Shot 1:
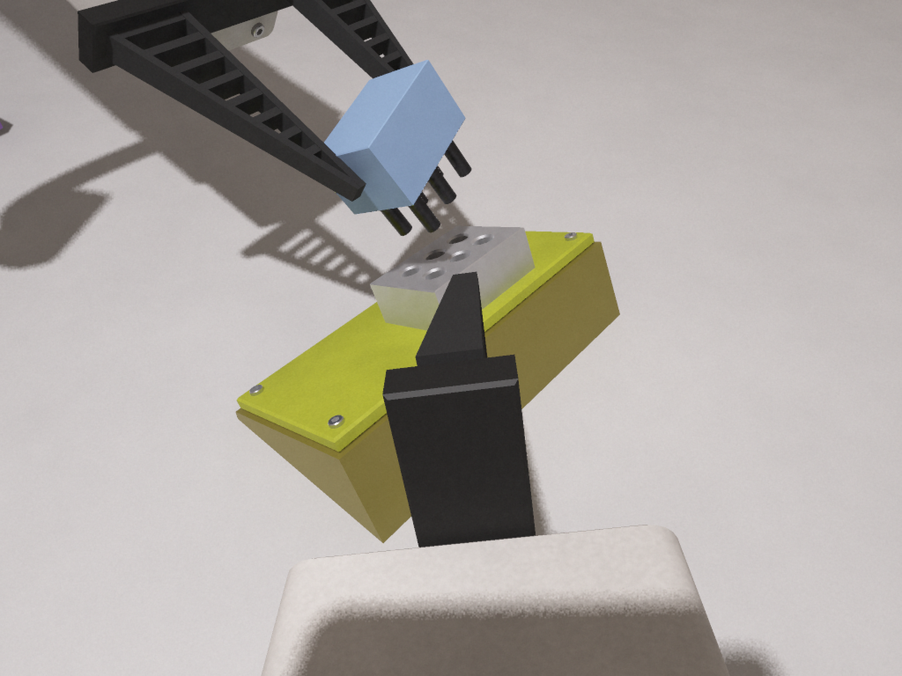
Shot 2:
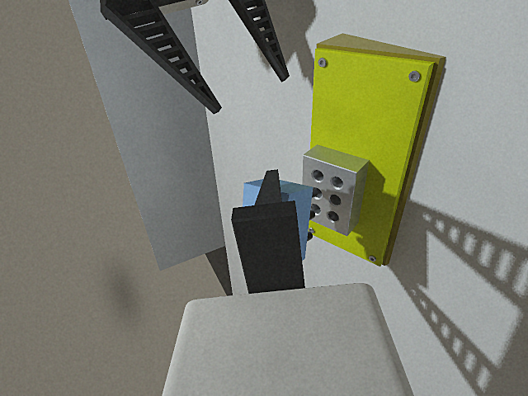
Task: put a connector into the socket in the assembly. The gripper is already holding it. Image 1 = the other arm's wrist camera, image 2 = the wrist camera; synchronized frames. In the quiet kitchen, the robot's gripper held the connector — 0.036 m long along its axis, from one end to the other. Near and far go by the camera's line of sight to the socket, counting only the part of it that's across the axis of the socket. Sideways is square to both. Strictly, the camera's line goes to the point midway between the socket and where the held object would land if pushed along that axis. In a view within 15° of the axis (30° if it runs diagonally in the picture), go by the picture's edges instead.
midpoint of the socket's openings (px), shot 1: (446, 255)
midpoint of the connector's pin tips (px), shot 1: (435, 201)
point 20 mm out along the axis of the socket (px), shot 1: (427, 199)
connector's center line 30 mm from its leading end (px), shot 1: (380, 126)
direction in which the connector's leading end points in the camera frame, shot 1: [0.52, 0.59, 0.61]
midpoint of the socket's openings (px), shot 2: (325, 196)
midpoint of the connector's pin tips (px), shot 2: (301, 211)
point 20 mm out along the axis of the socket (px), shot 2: (306, 215)
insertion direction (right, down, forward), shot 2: [0.62, -0.48, 0.63]
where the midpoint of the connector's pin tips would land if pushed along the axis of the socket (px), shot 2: (319, 194)
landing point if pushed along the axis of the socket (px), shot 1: (454, 255)

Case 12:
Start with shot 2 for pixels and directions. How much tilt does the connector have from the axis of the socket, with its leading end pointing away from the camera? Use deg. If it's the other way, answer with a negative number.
18

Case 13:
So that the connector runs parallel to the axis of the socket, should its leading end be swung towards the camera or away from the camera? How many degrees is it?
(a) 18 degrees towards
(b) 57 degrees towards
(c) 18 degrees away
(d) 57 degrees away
a

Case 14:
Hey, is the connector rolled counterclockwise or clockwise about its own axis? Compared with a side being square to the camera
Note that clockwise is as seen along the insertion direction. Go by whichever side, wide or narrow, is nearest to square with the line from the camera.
clockwise

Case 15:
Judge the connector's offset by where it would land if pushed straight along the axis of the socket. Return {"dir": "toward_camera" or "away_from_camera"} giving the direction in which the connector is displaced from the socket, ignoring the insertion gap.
{"dir": "away_from_camera"}

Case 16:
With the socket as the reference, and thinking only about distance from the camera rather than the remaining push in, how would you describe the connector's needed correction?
Closer to the camera

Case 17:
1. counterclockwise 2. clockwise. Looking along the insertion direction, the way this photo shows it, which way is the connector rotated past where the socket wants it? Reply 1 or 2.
1

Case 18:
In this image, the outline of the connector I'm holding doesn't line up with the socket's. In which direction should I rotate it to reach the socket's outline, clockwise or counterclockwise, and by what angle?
Clockwise, 8°.

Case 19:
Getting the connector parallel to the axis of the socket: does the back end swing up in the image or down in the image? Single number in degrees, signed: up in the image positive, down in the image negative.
-11

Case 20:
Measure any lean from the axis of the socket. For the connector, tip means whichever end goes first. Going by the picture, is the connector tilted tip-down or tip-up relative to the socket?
tip-down

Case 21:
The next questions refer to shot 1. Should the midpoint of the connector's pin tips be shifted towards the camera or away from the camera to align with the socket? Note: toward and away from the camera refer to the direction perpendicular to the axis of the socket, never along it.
away

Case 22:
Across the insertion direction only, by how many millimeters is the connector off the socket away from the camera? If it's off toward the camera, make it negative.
-2.9 mm

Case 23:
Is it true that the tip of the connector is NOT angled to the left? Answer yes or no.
yes

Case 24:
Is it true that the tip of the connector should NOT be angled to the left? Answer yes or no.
no
